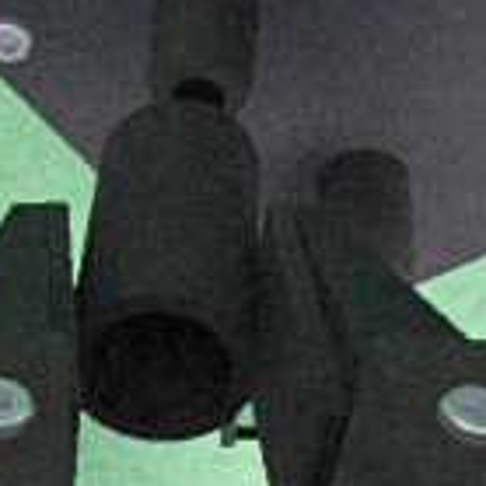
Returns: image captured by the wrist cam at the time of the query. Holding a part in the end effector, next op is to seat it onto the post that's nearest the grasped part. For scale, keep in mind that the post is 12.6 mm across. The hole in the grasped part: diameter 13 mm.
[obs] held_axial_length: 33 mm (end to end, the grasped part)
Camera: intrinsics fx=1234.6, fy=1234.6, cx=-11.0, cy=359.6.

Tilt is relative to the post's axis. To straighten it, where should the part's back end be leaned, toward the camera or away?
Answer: It should be leaned away from the camera.
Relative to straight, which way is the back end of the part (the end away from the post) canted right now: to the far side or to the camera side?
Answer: Camera side
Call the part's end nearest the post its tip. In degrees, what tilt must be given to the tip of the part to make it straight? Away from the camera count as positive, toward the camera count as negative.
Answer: -9°
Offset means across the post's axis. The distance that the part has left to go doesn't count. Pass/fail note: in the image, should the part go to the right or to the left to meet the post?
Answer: To the right
